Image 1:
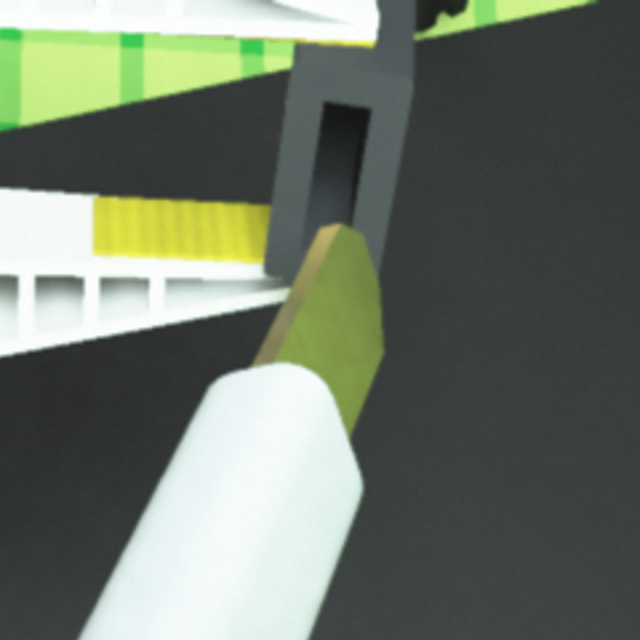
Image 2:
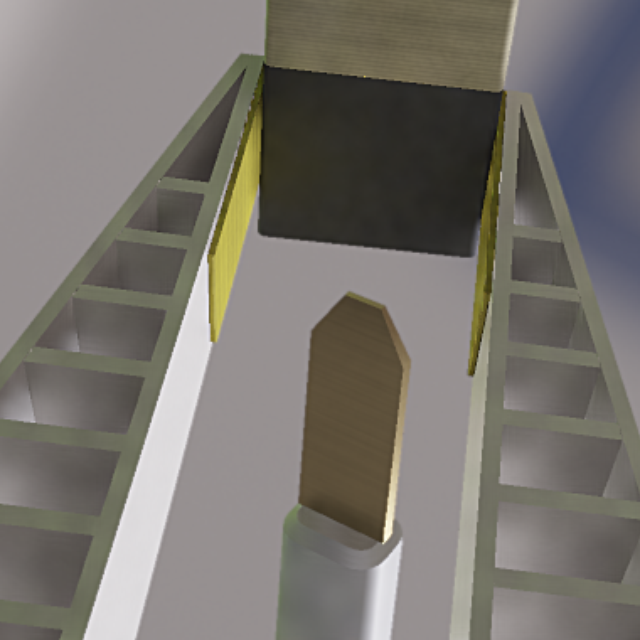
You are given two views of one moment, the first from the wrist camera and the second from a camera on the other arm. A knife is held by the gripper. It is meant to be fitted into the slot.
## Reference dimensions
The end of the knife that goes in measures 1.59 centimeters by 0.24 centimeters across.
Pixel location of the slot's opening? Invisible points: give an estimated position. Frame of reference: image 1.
x=335, y=180

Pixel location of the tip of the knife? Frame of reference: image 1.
x=366, y=260

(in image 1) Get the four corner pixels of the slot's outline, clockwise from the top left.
x=323, y=100, x=372, y=108, x=346, y=256, x=300, y=249

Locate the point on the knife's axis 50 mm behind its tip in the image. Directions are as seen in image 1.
x=267, y=483

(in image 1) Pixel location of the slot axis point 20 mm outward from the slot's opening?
x=328, y=257

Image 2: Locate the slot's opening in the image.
x=371, y=211

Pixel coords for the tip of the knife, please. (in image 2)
x=364, y=299

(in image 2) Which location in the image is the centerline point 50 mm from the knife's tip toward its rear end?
x=340, y=558

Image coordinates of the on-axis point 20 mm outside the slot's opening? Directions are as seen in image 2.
x=359, y=320

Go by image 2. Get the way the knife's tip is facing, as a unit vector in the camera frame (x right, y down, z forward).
[0.11, -0.89, -0.44]

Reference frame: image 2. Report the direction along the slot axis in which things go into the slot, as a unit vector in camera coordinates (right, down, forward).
[0.12, -0.81, -0.58]

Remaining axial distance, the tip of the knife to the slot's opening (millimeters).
20.1 mm

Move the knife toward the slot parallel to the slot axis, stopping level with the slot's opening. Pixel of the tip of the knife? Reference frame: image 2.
x=376, y=191

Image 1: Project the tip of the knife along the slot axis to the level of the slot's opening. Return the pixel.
x=371, y=183

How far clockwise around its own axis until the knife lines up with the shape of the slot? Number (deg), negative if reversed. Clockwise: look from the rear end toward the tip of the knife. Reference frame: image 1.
27

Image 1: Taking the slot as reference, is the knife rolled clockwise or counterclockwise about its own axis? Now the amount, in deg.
counterclockwise, 27°

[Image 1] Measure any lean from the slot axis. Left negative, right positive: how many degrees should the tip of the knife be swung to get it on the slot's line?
-9°

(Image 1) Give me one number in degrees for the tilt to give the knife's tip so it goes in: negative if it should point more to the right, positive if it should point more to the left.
+9°

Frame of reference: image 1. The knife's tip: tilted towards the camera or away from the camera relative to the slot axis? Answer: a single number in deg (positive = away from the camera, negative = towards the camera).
1
